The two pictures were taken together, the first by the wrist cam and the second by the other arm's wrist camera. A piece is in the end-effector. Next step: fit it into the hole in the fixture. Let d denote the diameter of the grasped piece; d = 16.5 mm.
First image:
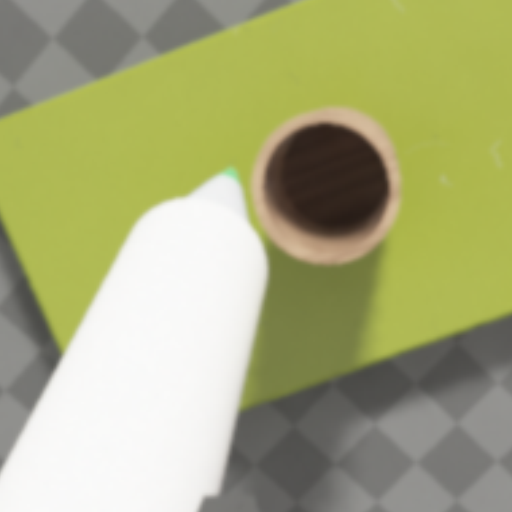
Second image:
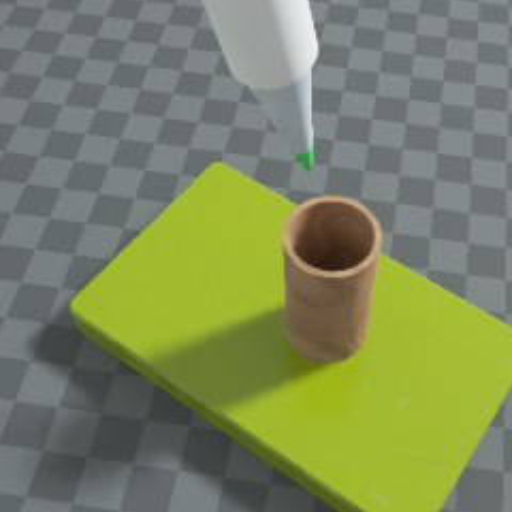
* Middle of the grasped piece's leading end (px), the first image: (231, 174)
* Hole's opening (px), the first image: (326, 188)
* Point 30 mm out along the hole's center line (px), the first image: (315, 206)
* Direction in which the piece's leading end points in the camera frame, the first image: [0.00, -0.51, 0.86]
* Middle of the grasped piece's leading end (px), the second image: (308, 168)
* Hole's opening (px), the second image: (332, 235)
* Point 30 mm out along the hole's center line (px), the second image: (337, 147)
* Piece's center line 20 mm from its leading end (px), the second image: (292, 116)
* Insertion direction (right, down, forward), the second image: [-0.04, 0.55, 0.83]
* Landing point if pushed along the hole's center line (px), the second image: (308, 192)
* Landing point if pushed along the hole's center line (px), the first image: (238, 170)
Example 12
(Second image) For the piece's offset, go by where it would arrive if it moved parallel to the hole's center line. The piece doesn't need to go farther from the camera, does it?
No, it doesn't.
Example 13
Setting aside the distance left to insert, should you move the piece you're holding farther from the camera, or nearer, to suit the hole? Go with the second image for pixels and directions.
Nearer
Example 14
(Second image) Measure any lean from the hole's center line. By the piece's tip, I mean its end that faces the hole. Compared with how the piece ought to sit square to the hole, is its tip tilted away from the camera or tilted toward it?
Away from the camera
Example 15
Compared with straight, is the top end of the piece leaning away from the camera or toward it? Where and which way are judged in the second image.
Toward
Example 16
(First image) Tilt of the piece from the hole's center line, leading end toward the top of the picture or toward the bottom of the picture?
Up
